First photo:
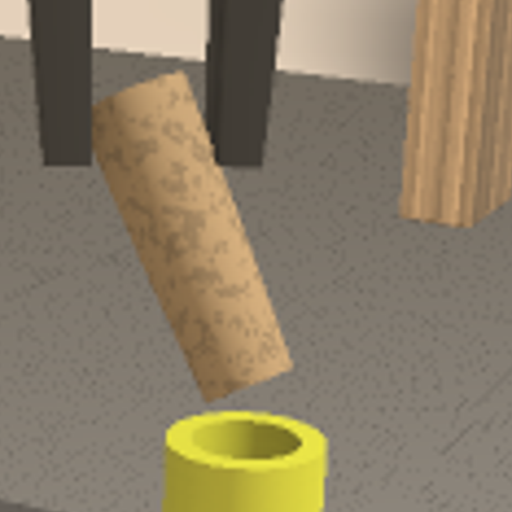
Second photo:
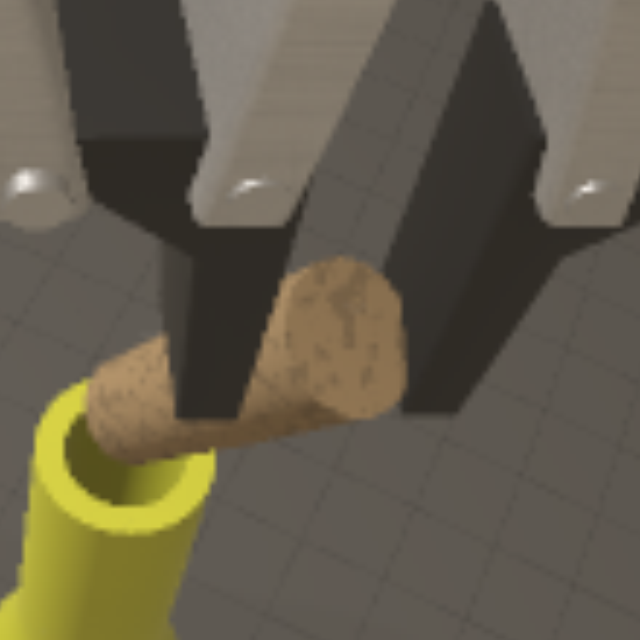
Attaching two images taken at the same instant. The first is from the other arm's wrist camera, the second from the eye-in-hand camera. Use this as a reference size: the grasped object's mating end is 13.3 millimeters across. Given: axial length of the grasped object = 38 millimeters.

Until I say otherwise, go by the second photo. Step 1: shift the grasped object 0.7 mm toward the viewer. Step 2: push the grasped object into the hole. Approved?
No. Tilt the grasped object's rear end 27° to the left and 16° away from the viewer, pivoting on its lower end. Then make that move, and push it straight in.
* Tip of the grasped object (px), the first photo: (249, 385)
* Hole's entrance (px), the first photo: (246, 439)
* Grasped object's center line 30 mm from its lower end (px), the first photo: (157, 158)
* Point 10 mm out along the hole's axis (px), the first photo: (250, 363)
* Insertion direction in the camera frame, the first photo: [-0.04, 0.93, 0.37]
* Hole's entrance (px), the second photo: (125, 452)
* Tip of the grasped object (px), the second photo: (132, 410)
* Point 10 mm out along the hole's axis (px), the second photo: (135, 403)
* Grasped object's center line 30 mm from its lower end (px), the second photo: (296, 355)
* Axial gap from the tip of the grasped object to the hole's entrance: 7.4 mm
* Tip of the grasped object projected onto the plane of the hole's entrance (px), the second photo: (125, 446)
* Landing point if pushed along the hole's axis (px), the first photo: (246, 441)
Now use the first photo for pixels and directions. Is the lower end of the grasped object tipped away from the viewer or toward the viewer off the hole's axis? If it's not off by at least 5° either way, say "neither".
Toward
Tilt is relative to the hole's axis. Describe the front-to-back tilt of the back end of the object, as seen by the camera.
Leaning away from the camera
